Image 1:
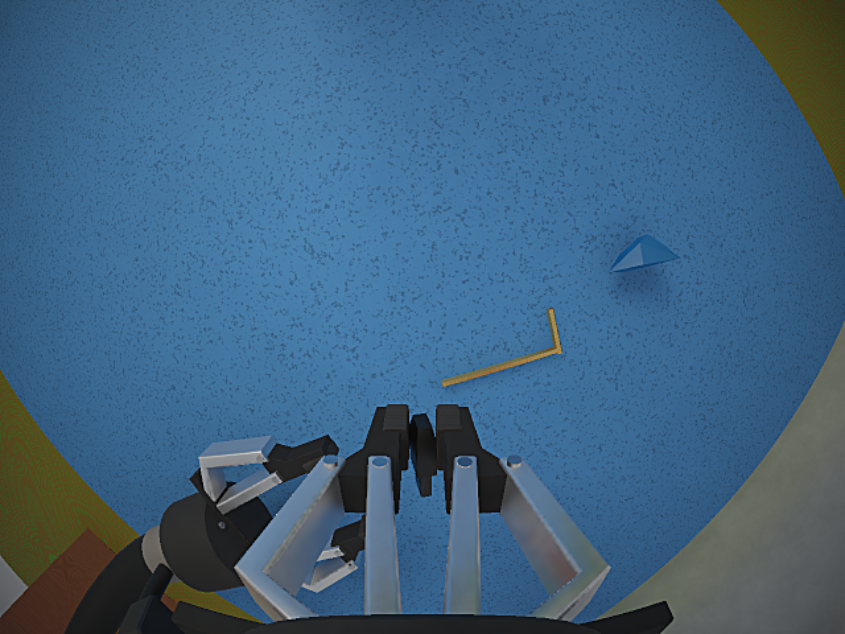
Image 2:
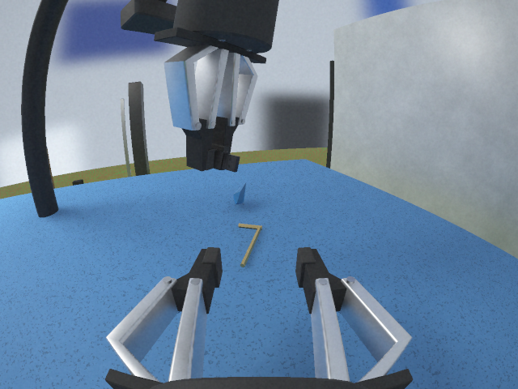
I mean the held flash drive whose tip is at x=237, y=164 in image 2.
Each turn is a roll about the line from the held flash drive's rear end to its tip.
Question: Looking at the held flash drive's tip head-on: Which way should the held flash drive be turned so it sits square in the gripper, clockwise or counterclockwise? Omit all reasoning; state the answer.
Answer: Counterclockwise
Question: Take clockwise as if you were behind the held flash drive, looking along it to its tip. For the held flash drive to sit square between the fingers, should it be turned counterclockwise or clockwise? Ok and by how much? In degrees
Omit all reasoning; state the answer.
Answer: Clockwise, 13°
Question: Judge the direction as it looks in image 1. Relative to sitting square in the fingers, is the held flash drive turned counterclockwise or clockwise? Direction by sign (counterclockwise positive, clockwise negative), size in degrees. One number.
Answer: 13
